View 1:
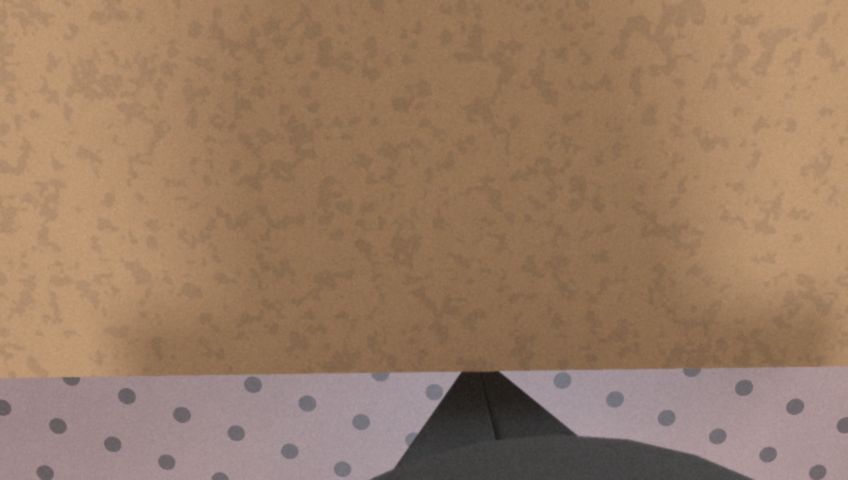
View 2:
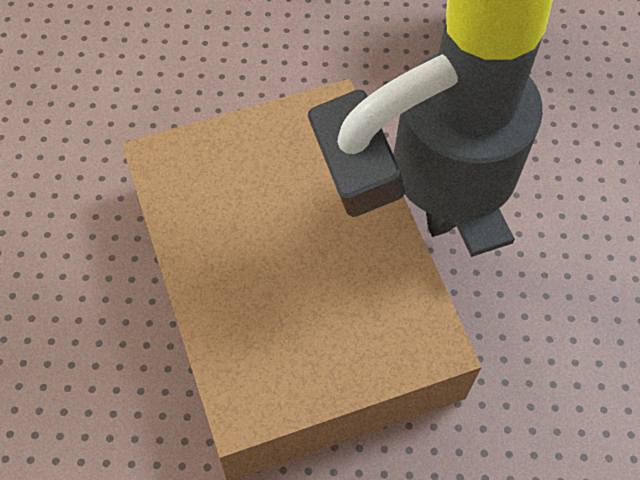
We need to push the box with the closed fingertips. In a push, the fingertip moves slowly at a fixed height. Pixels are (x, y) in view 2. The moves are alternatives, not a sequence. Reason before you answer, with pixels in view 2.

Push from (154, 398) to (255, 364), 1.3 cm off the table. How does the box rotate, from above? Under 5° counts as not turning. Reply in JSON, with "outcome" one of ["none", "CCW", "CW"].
Center of mass: (291, 269)
Looking along the push, its line passes 4.2 cm right of the center of mass.
Pushing on the right turns it counterclockwise.
Answer: {"outcome": "CCW"}

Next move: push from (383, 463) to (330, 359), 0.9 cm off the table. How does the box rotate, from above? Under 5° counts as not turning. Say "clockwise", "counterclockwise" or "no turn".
Center of mass: (291, 269)
The line of the push goes through the center of mass.
That leaves almost no lever to turn it.
Answer: no turn

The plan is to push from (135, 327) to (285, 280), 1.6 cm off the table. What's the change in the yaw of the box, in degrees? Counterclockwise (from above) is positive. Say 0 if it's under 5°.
Center of mass: (291, 269)
The line of the push goes through the center of mass.
That leaves almost no lever to turn it.
Answer: 0

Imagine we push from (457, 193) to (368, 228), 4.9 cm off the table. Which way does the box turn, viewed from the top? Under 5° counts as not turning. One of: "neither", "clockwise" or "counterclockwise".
Center of mass: (291, 269)
Looking along the push, its line passes 0.4 cm left of the center of mass.
That leaves almost no lever to turn it.
Answer: neither

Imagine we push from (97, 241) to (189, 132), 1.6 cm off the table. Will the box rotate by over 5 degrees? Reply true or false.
Center of mass: (291, 269)
Looking along the push, its line passes 10.7 cm left of the center of mass.
Pushing on the left turns it clockwise.
Answer: true
